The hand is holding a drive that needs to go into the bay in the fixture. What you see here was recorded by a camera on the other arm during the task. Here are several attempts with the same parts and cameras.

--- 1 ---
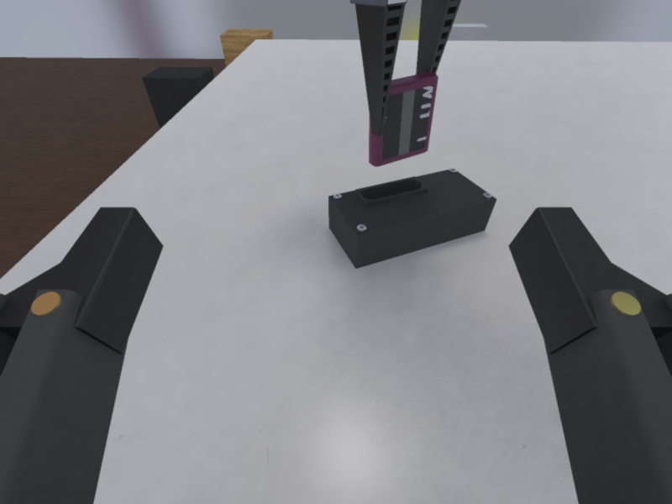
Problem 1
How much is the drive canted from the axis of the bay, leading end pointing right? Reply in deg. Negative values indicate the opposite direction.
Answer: 3

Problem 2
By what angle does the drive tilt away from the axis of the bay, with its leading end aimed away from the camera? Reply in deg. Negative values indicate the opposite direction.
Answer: 2
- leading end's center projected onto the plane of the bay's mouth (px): [394, 190]

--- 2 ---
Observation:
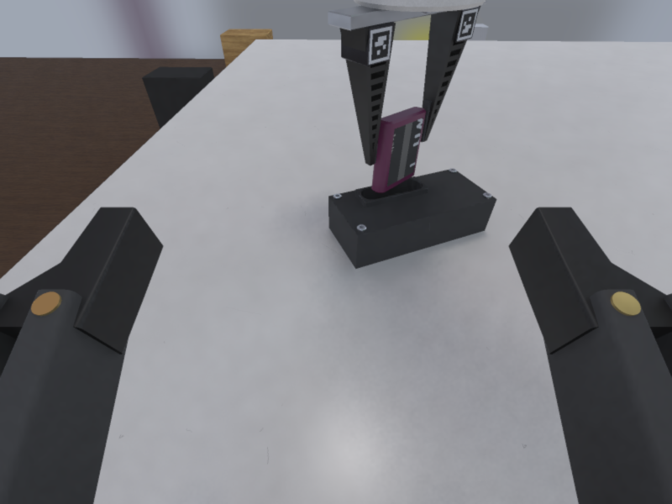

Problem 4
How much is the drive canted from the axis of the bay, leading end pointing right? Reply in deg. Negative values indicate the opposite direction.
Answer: 0

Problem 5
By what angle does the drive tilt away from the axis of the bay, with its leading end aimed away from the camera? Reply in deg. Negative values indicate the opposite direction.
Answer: -3
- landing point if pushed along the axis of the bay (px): [392, 187]

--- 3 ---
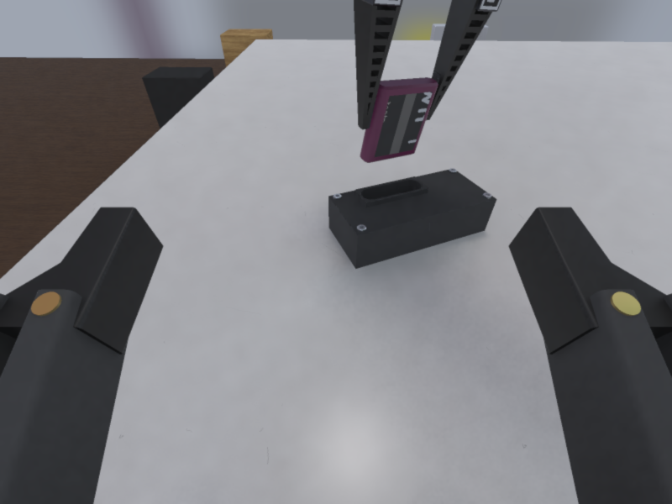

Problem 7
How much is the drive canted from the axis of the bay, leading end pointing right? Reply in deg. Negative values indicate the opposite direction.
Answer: -8

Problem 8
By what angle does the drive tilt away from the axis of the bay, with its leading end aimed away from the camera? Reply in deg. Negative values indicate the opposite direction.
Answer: 3
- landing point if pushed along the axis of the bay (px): [384, 186]

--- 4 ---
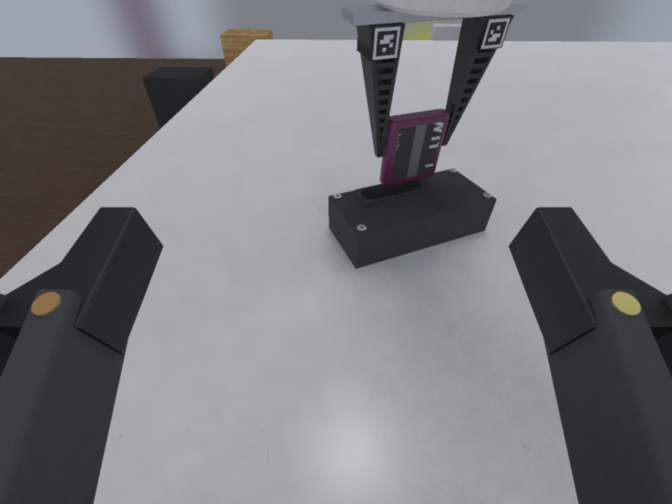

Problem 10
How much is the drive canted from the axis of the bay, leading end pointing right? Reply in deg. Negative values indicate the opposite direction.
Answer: -1

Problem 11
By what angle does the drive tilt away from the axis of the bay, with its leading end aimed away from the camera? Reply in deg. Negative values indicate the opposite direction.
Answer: 4
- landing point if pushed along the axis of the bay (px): [406, 180]

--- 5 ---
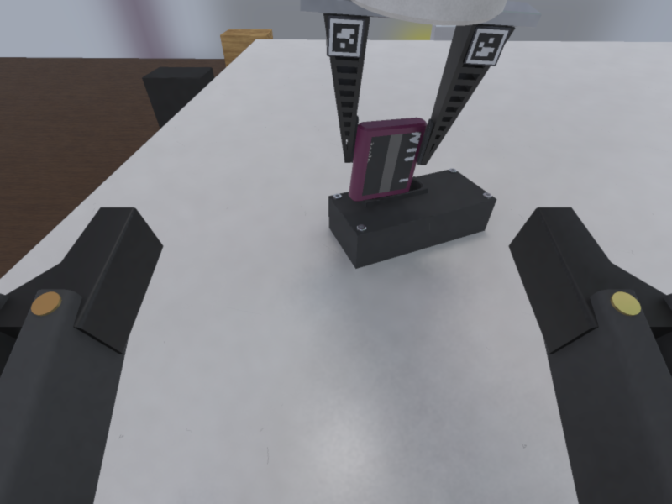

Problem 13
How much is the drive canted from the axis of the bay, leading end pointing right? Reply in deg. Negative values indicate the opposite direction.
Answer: -5

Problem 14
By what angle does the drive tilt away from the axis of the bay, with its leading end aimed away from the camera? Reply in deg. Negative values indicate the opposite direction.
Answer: 1
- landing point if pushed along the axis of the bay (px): [378, 203]

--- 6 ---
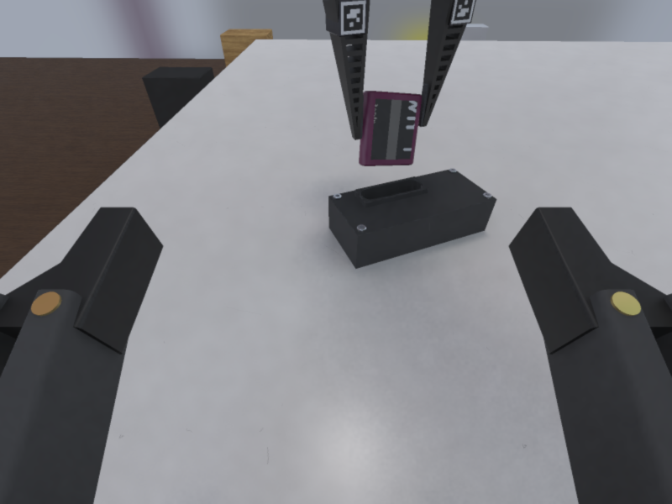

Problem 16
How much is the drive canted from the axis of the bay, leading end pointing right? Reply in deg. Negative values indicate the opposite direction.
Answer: 1

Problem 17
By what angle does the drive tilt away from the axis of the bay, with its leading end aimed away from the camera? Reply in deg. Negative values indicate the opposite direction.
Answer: -19
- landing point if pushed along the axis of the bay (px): [384, 179]
